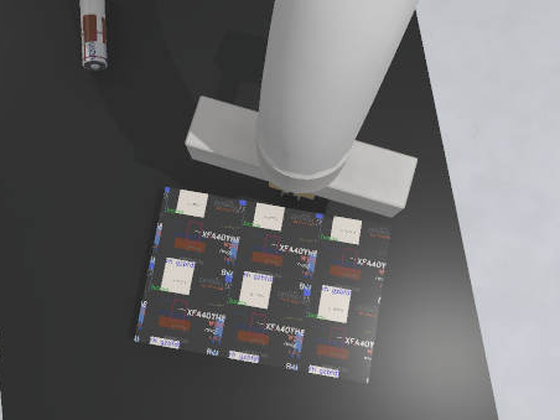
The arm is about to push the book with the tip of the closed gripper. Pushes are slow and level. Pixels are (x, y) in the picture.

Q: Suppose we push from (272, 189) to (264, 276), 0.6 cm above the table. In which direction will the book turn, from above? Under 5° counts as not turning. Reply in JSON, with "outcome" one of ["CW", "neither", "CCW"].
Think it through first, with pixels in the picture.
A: In the picture, it goes mostly down.
The center of mass is at (264, 283).
The push's line passes through the center of mass.
Pushing down, through the center of mass, slides it with almost no turn.
Answer: {"outcome": "neither"}
